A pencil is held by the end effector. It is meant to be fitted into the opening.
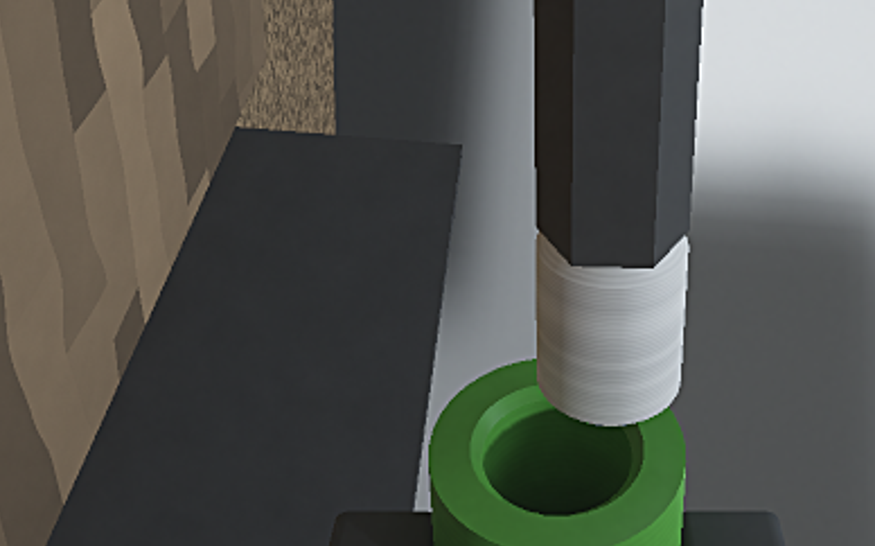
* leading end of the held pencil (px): (608, 385)
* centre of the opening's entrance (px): (557, 445)
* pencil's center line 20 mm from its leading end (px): (615, 100)
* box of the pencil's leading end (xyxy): [552, 348, 663, 425]
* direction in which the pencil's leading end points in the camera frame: [0.00, 0.92, 0.39]
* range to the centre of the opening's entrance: 6.9 cm
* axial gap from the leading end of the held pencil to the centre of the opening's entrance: 3.0 mm
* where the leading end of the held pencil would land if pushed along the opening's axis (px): (607, 422)
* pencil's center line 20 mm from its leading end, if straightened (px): (615, 104)
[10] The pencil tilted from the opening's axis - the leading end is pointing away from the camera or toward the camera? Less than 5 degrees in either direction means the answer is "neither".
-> neither
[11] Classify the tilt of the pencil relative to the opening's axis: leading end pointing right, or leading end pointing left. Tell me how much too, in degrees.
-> 0 degrees
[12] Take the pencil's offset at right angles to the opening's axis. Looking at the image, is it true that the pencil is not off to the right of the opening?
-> No
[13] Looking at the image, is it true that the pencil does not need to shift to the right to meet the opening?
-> Yes
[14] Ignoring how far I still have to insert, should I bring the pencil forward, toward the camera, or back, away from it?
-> I should bring it forward.
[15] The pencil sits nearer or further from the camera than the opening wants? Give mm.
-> Further, 2.0 mm.
